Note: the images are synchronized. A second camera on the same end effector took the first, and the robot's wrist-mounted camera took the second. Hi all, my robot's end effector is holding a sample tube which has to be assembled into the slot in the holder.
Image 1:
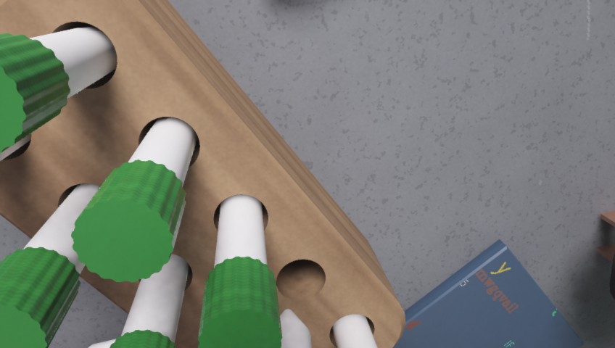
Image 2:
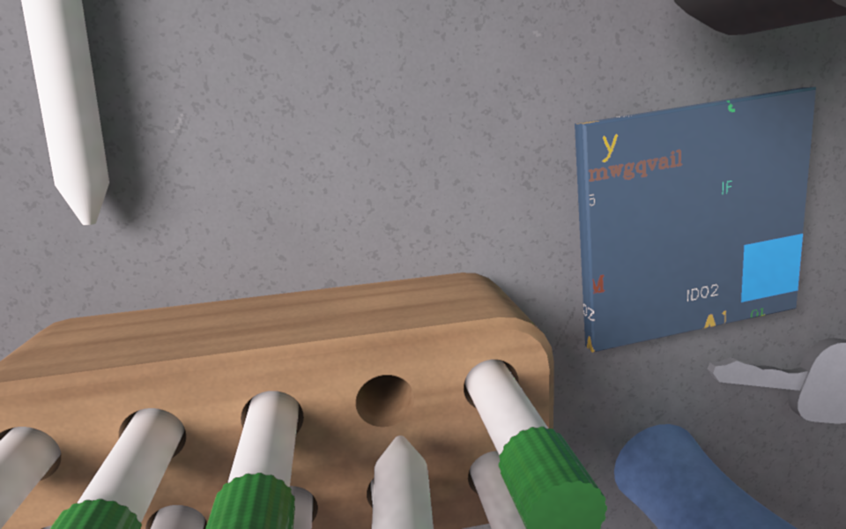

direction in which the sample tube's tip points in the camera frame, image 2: [-0.06, -0.31, 0.95]
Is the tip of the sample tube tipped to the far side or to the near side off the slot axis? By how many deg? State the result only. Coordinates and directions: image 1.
far side, 5°
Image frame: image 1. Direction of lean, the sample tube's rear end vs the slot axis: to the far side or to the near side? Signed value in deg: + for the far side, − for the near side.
-5
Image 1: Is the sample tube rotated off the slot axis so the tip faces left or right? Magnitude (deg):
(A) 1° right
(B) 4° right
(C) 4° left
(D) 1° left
B
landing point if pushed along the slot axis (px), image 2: [397, 426]
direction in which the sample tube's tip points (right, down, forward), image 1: [-0.06, -0.31, 0.95]
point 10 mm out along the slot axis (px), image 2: [391, 433]
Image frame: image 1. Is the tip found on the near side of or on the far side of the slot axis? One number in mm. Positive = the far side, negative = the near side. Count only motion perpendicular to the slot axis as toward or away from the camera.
4.3
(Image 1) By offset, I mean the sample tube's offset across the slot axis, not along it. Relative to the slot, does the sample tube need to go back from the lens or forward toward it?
Forward toward the lens, 4.3 mm.
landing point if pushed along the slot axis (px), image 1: [285, 299]
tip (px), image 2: [400, 440]
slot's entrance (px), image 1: [301, 280]
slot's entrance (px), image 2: [385, 401]
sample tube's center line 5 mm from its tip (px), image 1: [288, 329]
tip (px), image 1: [287, 313]
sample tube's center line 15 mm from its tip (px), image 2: [401, 503]
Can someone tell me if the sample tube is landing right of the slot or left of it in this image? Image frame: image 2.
It's landing right of it.
